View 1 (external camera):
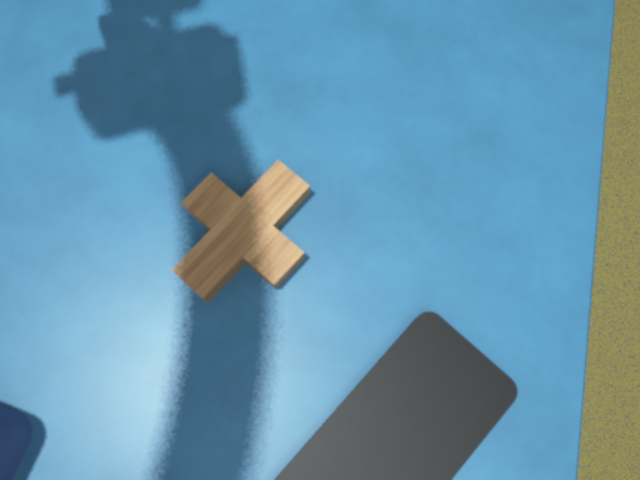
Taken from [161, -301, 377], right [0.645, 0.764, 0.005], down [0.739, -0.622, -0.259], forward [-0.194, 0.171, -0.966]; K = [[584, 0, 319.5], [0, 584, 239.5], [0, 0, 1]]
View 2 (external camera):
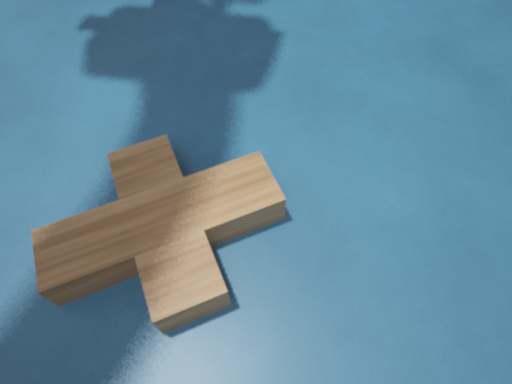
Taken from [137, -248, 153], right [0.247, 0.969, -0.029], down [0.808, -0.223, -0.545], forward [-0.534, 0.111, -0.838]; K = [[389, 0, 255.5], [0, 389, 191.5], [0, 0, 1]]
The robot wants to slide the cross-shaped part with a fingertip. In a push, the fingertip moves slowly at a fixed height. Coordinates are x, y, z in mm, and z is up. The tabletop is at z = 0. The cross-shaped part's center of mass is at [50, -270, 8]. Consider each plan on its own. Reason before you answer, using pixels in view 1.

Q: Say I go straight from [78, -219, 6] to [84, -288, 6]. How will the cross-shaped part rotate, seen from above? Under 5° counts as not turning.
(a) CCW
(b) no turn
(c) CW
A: Center of mass: [243, 230]
Path: [329, 215] to [255, 288]
Looking along the push, its line passes 32 mm left of the center of mass.
Pushing on the left turns it clockwise.
Answer: c

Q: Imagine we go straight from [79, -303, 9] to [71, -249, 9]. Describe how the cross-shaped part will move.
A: Center of mass: [243, 230]
Path: [230, 296] to [289, 233]
Looking along the push, its line passes 24 mm right of the center of mass.
Pushing on the right turns it counterclockwise.
Answer: It slides, and turns counterclockwise by about 35° (seen from above).

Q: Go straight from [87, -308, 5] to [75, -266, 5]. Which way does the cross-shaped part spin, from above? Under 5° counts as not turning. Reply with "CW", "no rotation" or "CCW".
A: Center of mass: [243, 230]
Path: [234, 311] to [272, 256]
Looking along the push, its line passes 25 mm right of the center of mass.
Pushing on the right turns it counterclockwise.
Answer: CCW

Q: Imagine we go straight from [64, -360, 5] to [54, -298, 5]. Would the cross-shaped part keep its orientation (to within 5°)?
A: Center of mass: [243, 230]
Path: [145, 336] to [215, 263]
The line of the push goes through the center of mass.
That leaves almost no lever to turn it.
Answer: Yes.

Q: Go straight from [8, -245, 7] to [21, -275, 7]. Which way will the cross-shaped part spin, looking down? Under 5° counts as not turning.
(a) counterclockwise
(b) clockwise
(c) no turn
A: Center of mass: [243, 230]
Path: [235, 162] to [210, 203]
Looking along the push, its line passes 29 mm right of the center of mass.
Pushing on the right turns it counterclockwise.
Answer: a
